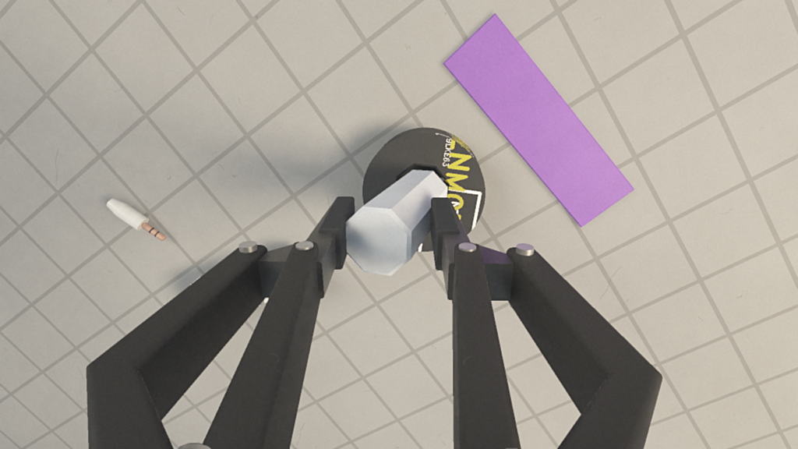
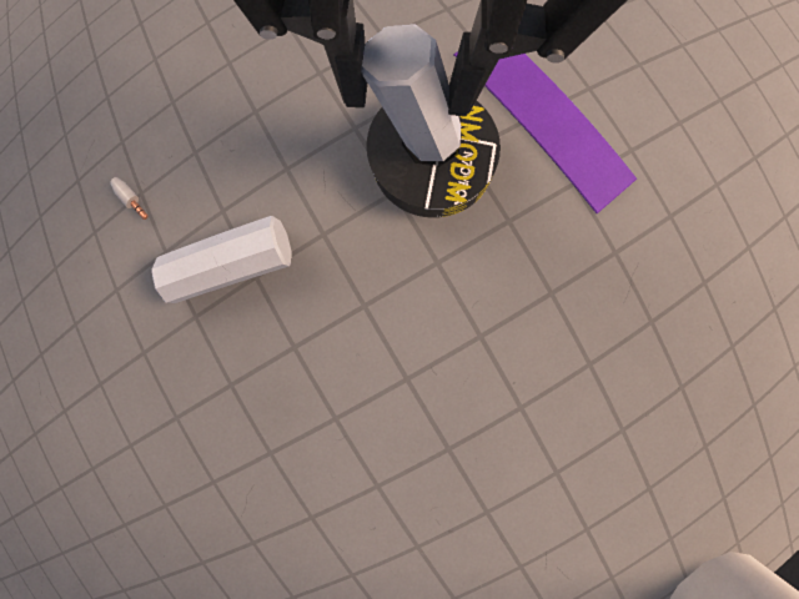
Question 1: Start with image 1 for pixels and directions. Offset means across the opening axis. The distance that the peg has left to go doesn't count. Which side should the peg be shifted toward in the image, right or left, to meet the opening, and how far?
Left, 1.0 mm
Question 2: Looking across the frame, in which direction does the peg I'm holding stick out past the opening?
To the right.
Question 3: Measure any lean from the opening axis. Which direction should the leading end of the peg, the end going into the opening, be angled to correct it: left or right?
left
